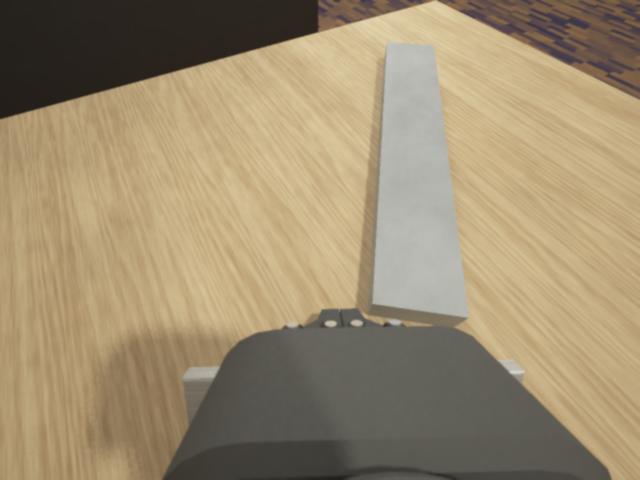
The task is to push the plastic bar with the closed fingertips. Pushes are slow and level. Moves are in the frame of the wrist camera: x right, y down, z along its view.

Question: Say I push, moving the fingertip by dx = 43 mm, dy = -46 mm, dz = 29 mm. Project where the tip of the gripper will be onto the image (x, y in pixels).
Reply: (411, 225)

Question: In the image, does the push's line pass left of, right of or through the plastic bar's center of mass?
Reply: Right of it

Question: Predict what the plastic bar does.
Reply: It slides, and turns counterclockwise by about 10° (seen from above).

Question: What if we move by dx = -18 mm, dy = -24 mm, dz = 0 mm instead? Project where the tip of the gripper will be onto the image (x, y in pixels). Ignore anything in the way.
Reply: (302, 268)
